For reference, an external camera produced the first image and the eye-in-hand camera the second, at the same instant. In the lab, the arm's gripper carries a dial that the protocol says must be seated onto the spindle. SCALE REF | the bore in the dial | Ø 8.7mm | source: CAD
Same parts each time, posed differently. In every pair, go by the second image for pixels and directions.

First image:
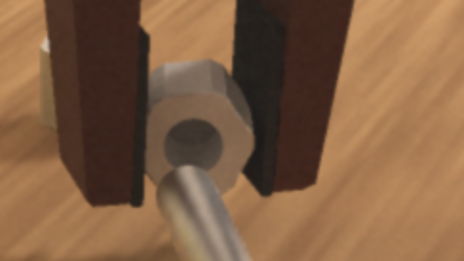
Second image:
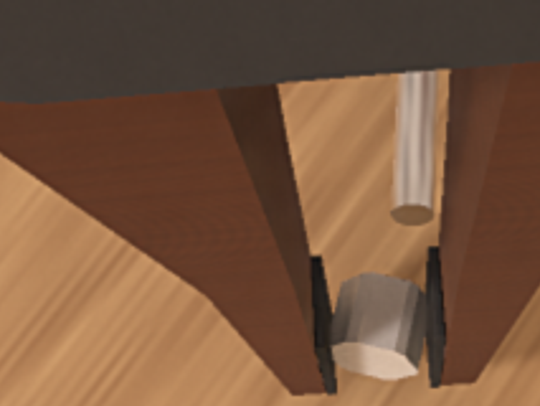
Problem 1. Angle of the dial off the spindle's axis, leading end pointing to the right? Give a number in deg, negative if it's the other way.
9
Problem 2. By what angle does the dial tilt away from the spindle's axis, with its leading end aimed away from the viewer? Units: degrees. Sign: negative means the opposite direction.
0
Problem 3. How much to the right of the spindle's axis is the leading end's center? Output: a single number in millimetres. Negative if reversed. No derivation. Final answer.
-4.3
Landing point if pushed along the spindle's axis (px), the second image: (390, 214)

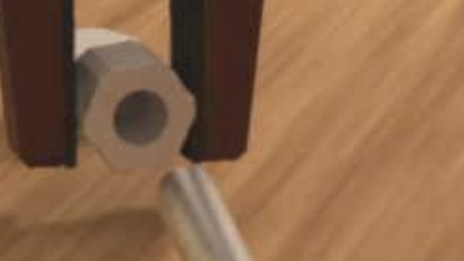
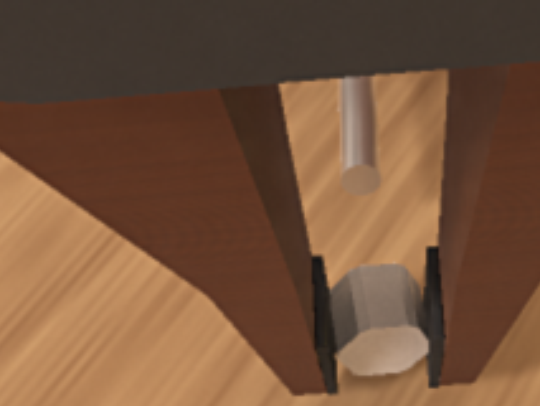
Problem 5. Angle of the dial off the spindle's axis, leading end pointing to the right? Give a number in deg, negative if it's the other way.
-7
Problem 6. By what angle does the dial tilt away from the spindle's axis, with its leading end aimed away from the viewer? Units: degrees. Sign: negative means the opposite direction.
-5
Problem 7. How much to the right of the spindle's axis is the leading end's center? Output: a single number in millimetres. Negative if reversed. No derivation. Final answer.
1.4
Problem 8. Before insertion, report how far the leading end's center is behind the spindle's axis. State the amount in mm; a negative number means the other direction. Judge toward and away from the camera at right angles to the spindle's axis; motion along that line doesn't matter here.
0.0
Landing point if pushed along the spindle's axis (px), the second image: (368, 180)

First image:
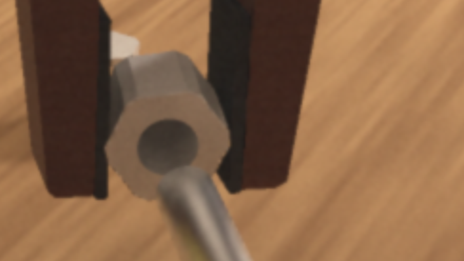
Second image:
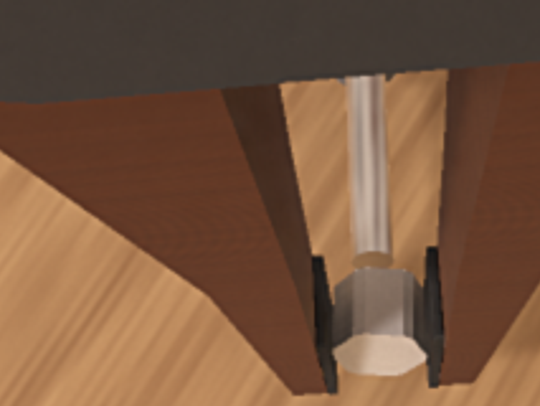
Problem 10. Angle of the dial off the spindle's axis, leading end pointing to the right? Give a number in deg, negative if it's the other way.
3
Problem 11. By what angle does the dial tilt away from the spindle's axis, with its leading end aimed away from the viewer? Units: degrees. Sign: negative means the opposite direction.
4
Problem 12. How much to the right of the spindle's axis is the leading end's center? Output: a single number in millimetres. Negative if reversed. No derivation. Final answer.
1.2
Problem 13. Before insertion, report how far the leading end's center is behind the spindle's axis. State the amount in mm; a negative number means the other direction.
-3.7
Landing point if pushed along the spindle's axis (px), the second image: (378, 252)
